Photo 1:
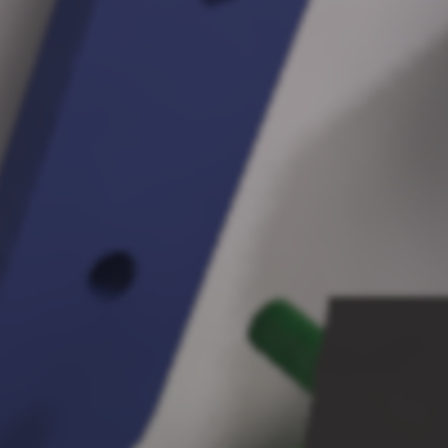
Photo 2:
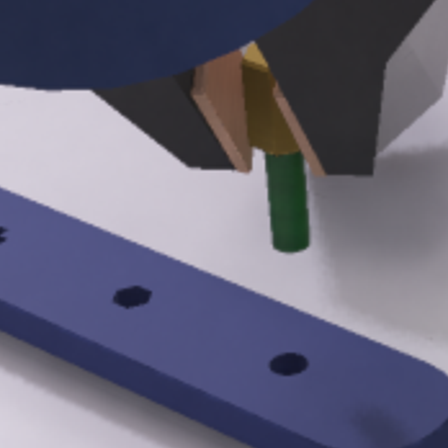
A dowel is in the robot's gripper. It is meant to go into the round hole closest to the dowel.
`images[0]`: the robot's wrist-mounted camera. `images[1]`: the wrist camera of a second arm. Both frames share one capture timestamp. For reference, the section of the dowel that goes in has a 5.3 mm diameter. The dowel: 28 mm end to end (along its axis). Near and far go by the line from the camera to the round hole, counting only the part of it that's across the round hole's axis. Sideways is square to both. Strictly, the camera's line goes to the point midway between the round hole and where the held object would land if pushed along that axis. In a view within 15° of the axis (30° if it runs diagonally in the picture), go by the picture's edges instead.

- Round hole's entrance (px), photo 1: (112, 276)
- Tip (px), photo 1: (270, 323)
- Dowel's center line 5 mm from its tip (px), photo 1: (305, 352)
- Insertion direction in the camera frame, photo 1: [-0.66, -0.33, 0.68]
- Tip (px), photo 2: (291, 243)
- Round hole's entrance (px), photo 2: (288, 364)
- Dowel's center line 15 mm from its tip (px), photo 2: (283, 145)
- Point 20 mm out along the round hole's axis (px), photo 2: (277, 240)
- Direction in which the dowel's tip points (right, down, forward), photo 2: [0.04, 0.78, 0.62]
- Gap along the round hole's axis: 15 mm
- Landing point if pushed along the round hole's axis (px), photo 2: (298, 334)
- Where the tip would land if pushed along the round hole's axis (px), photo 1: (178, 246)

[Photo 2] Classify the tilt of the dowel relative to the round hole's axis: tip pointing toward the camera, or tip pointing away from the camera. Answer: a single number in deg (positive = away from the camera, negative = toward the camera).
0

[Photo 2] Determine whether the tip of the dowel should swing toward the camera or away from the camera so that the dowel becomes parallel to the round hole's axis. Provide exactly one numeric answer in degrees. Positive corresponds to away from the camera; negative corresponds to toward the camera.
0

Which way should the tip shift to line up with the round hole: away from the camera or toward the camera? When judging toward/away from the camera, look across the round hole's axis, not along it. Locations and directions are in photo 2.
Toward

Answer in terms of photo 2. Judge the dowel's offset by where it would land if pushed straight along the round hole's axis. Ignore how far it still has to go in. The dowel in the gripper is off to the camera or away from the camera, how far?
Away from the camera, 7 mm.
